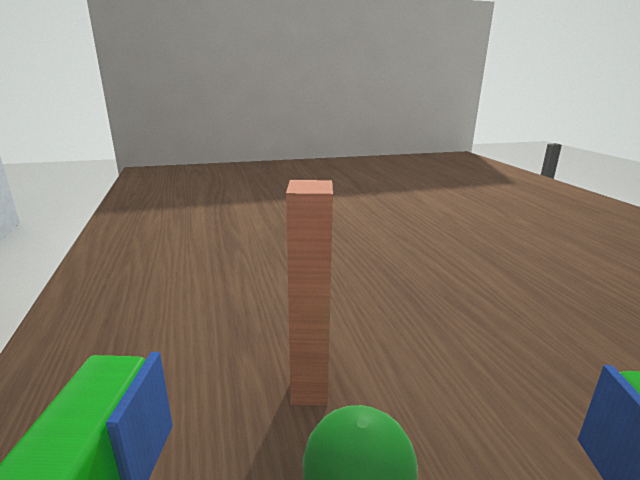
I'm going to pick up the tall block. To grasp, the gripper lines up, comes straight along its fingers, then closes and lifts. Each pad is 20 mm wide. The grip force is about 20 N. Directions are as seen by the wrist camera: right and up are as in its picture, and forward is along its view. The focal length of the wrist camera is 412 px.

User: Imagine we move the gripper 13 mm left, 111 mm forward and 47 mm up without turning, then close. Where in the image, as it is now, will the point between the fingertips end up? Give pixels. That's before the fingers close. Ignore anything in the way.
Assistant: (315, 207)

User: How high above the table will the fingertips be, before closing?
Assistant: 110 mm

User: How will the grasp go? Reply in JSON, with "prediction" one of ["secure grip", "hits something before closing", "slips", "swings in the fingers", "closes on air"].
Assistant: {"prediction": "secure grip"}

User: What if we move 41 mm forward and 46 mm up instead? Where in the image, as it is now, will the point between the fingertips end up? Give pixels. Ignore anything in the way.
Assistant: (357, 192)

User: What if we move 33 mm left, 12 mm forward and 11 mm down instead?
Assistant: (227, 423)

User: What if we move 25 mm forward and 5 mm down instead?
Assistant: (362, 380)

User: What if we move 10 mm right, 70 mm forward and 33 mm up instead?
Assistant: (378, 236)

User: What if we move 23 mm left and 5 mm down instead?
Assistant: (260, 422)

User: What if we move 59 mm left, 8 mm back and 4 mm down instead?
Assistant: (62, 434)
